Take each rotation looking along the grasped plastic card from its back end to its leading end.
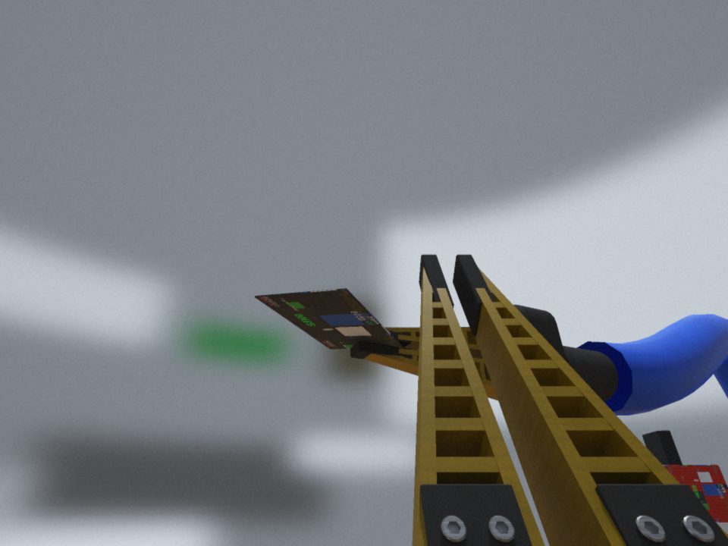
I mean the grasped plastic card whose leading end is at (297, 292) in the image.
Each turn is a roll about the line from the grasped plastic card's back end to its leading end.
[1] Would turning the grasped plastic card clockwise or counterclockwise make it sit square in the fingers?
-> clockwise
